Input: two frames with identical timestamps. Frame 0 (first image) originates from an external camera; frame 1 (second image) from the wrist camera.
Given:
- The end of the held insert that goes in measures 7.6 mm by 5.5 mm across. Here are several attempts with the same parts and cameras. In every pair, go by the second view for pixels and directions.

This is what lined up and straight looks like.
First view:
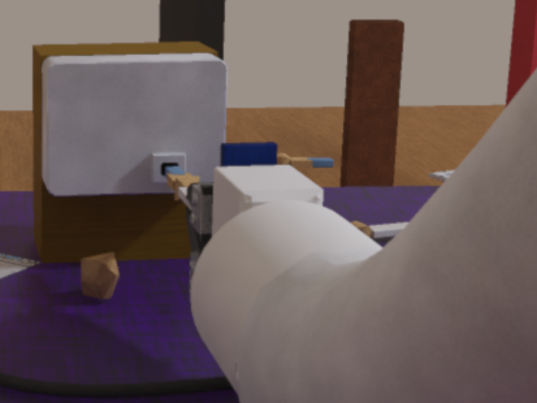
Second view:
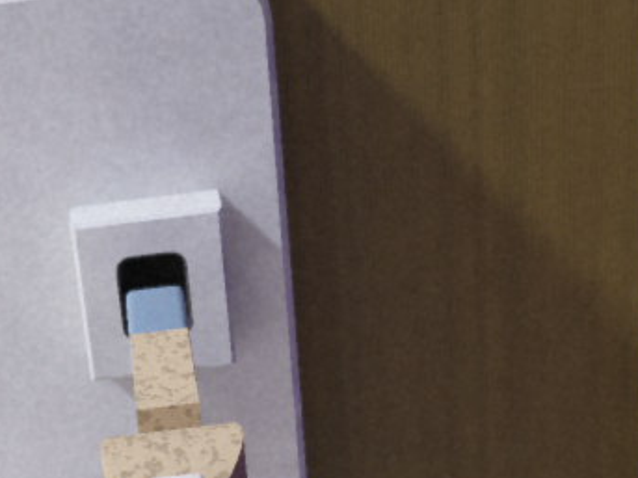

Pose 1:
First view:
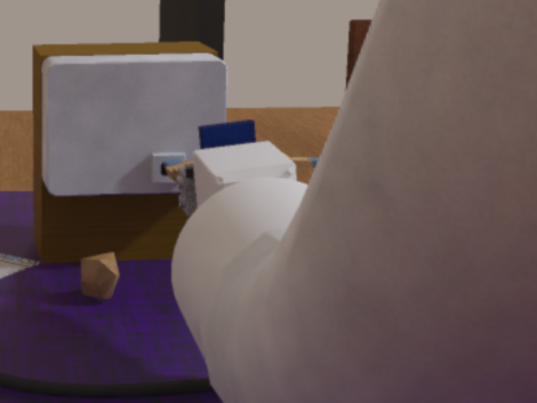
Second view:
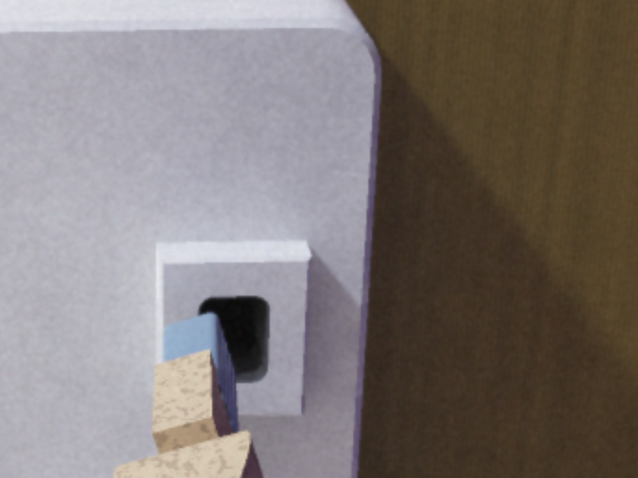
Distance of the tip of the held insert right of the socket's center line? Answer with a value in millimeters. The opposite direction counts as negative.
-3
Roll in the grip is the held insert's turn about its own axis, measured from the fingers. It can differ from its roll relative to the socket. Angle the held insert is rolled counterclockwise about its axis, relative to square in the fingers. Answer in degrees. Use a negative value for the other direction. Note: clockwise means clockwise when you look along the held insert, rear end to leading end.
11
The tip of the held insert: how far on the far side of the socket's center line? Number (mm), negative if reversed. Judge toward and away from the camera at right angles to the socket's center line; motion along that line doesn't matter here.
-1

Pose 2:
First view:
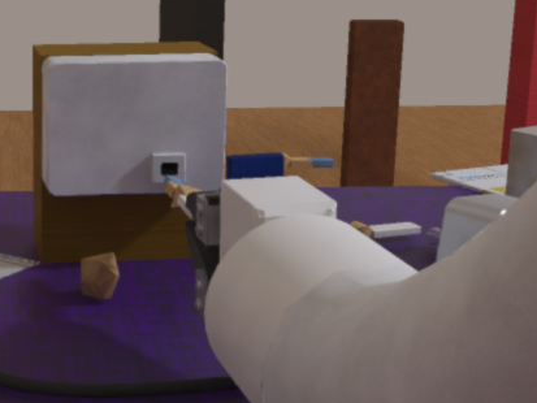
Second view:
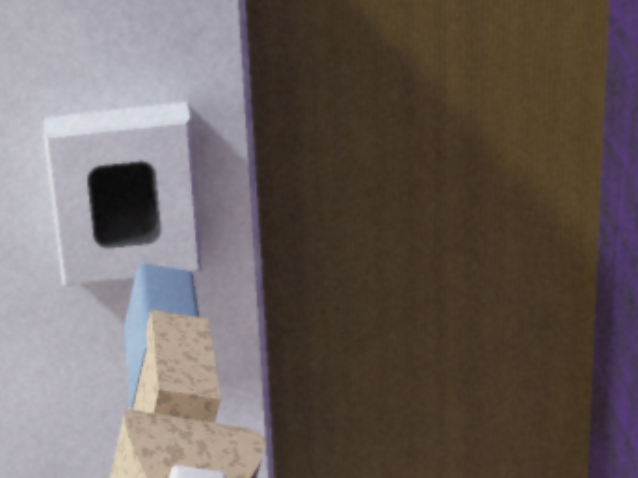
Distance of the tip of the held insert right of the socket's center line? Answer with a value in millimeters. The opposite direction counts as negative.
2
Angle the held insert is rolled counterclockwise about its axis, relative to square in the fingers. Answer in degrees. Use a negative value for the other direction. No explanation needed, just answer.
-18
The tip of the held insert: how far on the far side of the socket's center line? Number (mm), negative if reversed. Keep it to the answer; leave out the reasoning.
3

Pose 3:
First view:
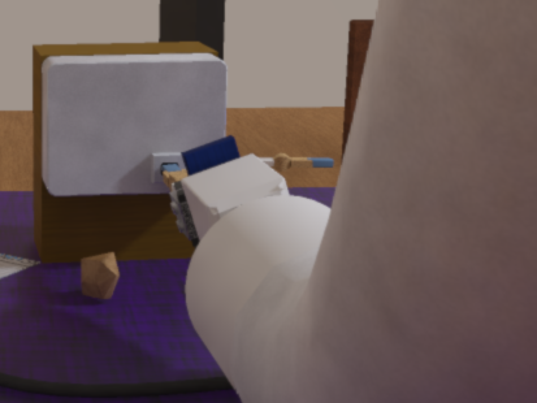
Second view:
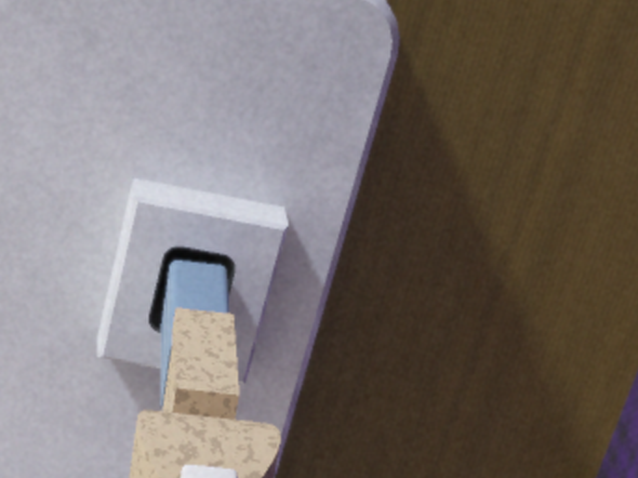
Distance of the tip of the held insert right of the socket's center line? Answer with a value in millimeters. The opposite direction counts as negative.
0
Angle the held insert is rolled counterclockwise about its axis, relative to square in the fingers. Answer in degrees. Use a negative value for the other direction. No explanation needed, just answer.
-13
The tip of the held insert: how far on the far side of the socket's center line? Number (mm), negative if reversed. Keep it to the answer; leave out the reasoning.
0
